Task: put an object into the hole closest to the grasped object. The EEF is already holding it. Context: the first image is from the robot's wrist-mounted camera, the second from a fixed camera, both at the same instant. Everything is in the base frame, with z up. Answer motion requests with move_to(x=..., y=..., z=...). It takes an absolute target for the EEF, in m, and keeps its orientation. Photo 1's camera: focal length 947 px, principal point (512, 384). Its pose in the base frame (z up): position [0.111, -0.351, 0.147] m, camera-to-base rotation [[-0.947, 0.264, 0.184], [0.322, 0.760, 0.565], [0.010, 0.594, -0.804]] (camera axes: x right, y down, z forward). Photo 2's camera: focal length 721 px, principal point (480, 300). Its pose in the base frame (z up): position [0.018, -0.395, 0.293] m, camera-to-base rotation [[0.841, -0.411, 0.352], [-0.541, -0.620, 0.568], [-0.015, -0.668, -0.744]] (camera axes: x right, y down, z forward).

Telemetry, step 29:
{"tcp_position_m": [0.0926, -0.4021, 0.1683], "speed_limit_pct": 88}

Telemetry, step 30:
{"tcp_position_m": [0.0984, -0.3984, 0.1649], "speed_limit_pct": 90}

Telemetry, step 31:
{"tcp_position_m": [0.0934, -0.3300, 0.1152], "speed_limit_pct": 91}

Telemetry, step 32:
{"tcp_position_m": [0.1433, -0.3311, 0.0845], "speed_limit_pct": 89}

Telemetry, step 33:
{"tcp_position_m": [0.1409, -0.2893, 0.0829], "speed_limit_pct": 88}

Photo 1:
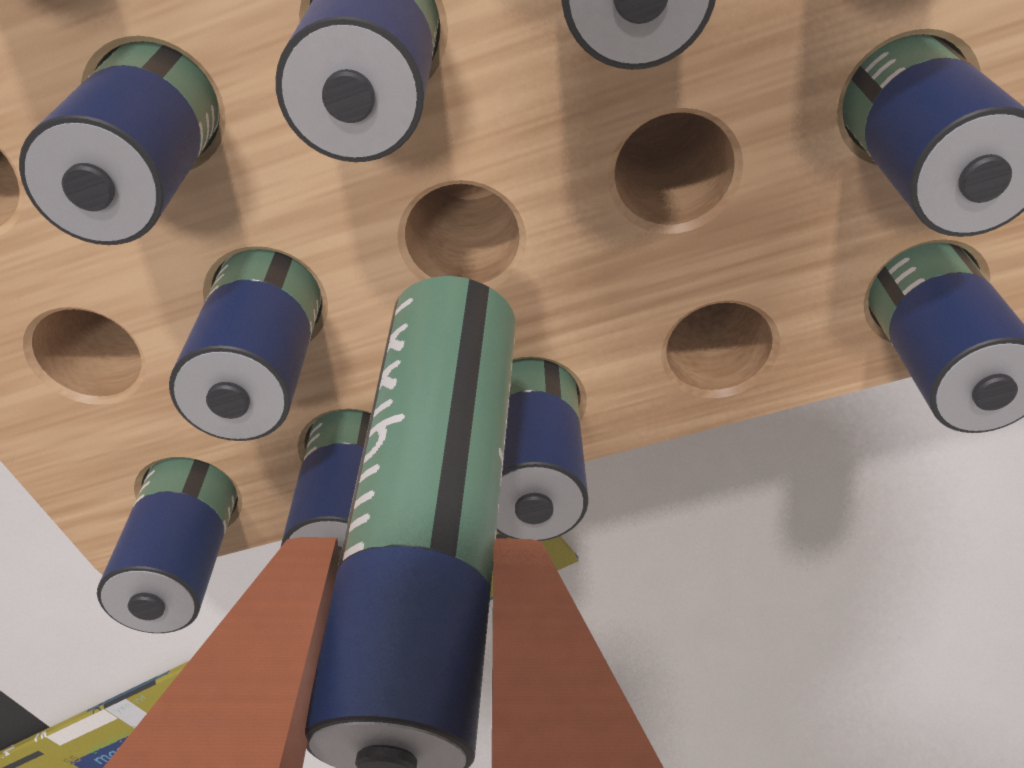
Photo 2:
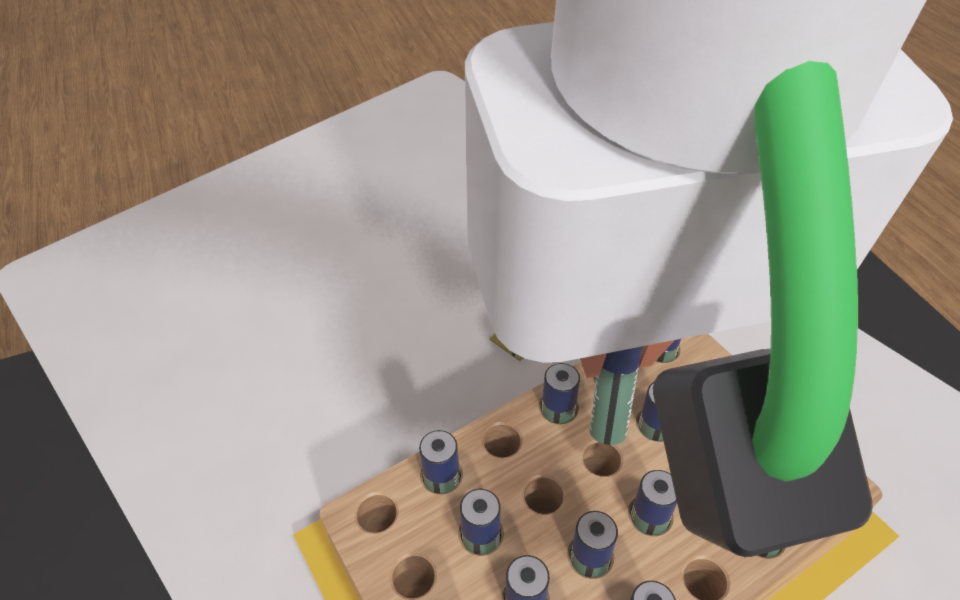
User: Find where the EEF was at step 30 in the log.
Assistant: [0.0984, -0.3984, 0.1649]
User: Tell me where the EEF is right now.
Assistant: [0.1409, -0.2893, 0.0829]
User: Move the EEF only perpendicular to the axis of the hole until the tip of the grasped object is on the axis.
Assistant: move_to(x=0.1406, y=-0.2895, z=0.0829)
